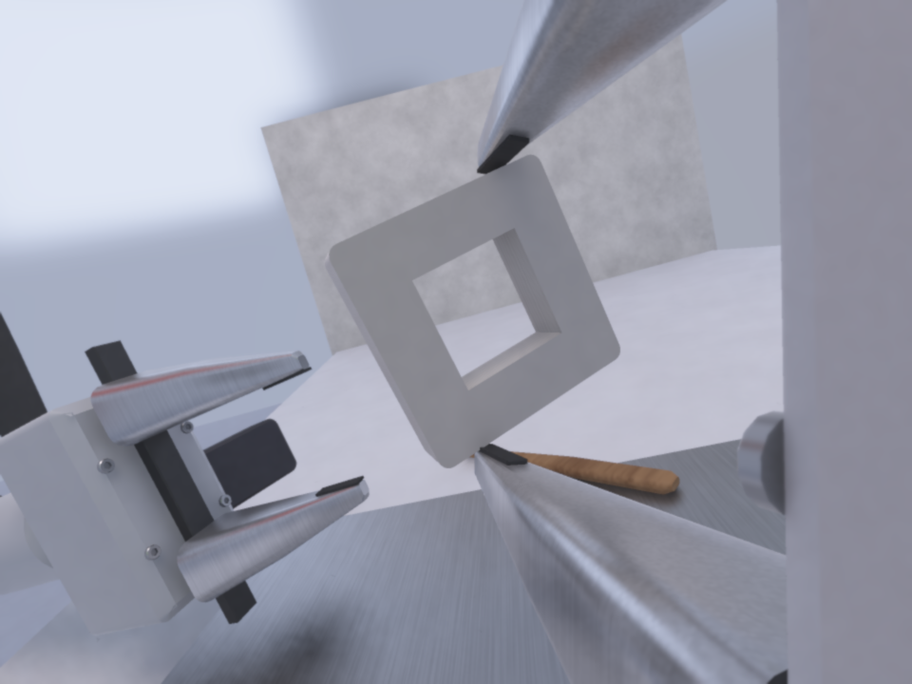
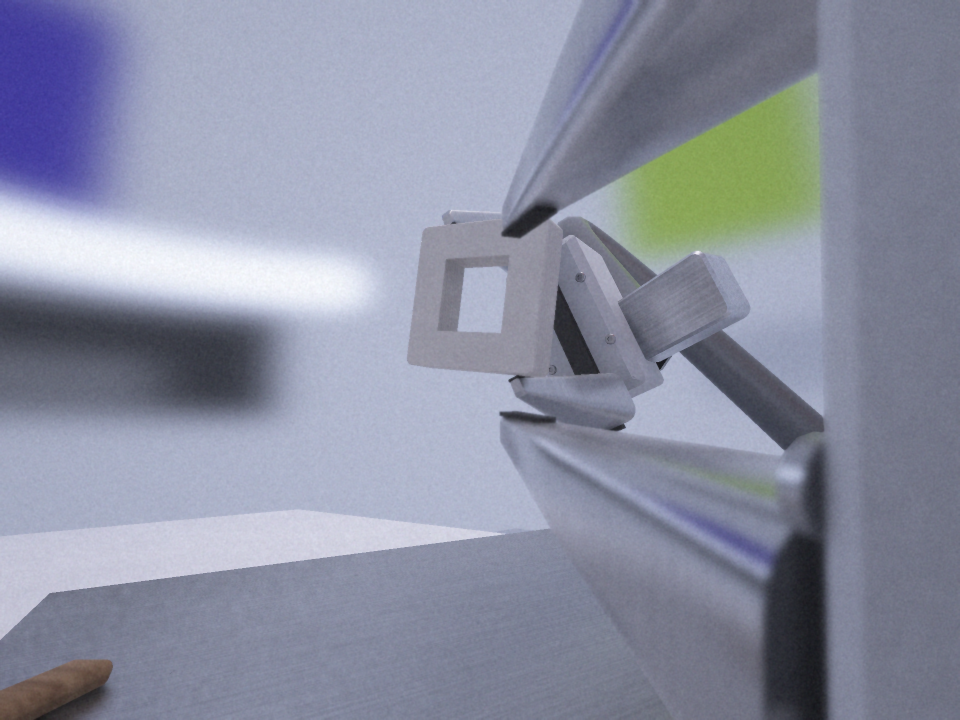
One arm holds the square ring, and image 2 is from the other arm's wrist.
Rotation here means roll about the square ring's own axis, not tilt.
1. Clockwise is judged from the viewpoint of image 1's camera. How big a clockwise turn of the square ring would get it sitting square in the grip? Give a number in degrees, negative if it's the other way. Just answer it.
30

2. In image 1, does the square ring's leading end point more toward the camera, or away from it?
away

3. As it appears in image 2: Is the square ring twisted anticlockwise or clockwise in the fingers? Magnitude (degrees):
clockwise, 30°

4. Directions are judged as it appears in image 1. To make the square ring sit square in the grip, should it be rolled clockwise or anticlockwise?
clockwise

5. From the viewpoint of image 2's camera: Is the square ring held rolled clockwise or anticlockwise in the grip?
clockwise
